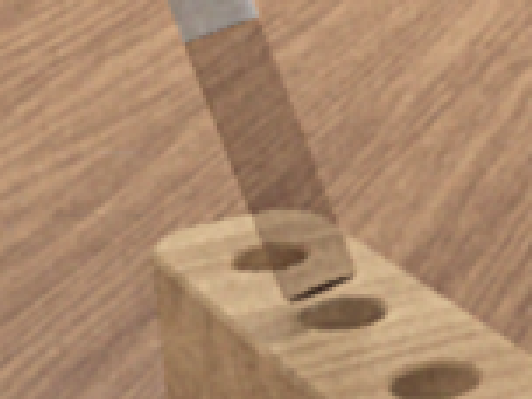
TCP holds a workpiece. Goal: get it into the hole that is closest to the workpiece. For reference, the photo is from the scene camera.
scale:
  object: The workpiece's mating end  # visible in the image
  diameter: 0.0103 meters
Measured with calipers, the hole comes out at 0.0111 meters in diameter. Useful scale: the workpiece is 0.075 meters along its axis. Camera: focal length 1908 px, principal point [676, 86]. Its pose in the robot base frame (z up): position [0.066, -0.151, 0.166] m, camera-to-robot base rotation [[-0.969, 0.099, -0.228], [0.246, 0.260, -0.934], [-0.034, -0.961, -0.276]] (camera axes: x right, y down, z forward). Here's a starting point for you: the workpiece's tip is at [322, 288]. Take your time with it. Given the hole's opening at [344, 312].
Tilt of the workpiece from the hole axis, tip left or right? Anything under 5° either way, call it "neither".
Right
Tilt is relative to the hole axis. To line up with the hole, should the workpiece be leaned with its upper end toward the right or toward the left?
Its upper end should be leaned toward the right.
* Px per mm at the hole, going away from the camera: 2.8
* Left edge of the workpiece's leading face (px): [289, 301]
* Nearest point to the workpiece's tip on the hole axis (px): [342, 292]
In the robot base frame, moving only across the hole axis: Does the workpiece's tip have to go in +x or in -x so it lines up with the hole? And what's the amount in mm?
-x, 3 mm
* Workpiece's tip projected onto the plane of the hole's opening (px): [323, 308]
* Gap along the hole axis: 3 mm
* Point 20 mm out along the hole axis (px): [331, 171]
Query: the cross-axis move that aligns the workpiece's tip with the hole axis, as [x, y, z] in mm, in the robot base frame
[-2.5, 2.4, 0.0]
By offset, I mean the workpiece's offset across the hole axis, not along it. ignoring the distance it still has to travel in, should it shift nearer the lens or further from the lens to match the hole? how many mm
nearer the lens, 2 mm
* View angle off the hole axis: 68°
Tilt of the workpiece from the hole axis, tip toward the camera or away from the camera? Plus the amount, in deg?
Toward, 14°
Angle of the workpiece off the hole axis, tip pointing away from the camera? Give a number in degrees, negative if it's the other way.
-14
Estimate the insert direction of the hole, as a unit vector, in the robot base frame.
[0.00, 0.00, -1.00]
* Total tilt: 21°
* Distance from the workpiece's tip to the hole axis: 4 mm
